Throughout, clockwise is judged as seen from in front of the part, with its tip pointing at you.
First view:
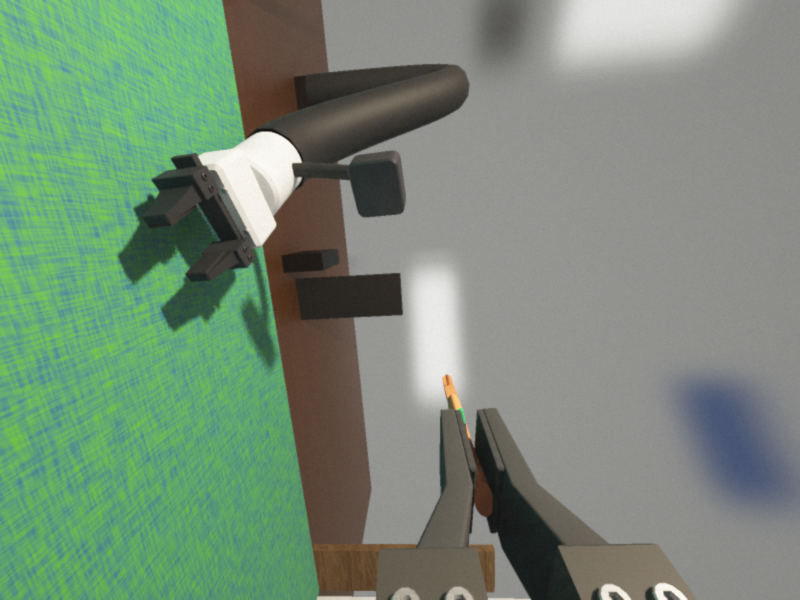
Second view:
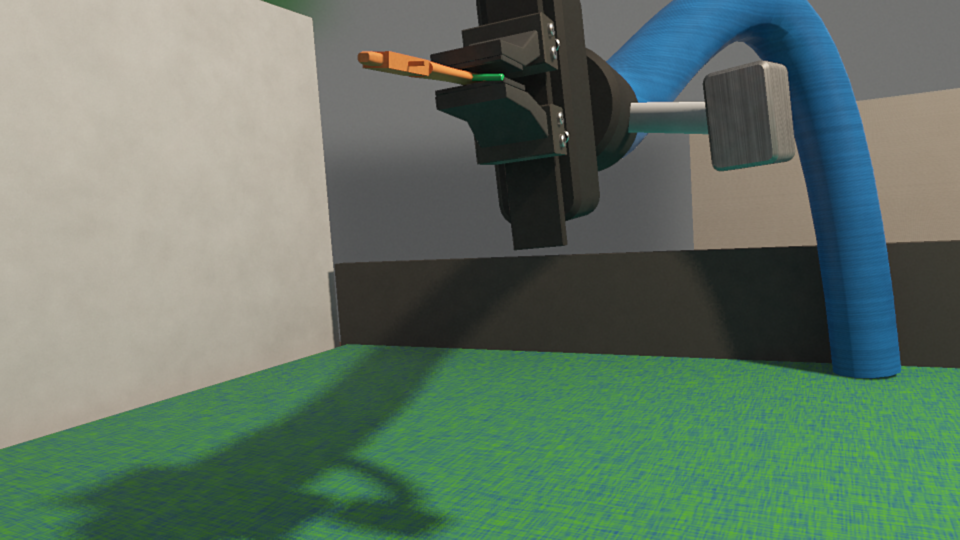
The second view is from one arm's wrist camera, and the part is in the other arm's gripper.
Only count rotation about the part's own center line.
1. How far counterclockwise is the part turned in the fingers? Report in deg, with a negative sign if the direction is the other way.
-11
